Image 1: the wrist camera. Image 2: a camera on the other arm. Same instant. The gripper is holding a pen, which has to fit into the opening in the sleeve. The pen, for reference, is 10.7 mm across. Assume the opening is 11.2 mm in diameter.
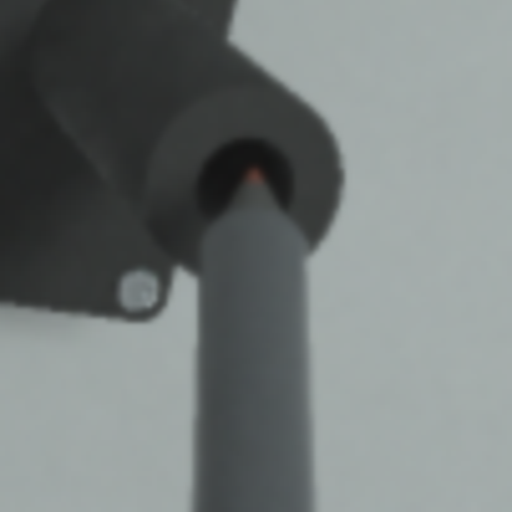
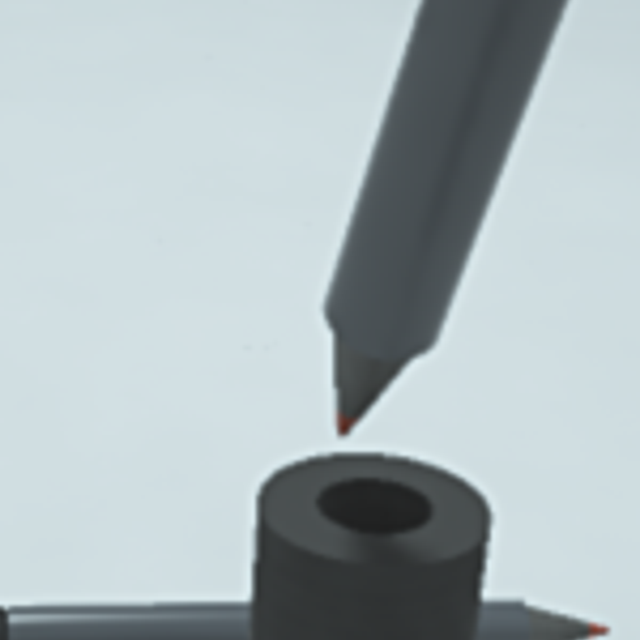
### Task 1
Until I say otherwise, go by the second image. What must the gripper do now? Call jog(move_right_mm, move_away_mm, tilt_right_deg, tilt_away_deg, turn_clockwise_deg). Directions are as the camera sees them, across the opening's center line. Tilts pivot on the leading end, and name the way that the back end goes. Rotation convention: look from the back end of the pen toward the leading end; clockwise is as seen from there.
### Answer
jog(3.8, 0.3, -10, 19, 0)
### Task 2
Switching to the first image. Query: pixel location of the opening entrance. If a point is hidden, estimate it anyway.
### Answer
[245, 187]
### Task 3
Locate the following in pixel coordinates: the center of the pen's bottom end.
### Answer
[253, 174]
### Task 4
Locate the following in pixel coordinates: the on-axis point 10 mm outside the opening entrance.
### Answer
[271, 213]
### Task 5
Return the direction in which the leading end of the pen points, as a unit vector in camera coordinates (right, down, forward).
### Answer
[0.00, -0.58, 0.82]
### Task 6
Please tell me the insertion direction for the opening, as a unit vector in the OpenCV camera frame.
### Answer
[-0.28, -0.34, 0.90]
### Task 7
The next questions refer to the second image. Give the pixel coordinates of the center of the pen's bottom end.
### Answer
[341, 434]
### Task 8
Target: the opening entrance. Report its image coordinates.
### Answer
[375, 505]
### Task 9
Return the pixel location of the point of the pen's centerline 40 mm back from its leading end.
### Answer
[459, 98]
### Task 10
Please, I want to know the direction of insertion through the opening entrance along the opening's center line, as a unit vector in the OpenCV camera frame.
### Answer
[-0.10, 0.80, 0.59]
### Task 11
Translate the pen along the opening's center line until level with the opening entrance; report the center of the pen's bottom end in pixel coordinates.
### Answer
[335, 503]
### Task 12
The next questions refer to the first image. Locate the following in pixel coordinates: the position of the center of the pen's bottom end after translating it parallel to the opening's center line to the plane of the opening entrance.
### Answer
[234, 156]
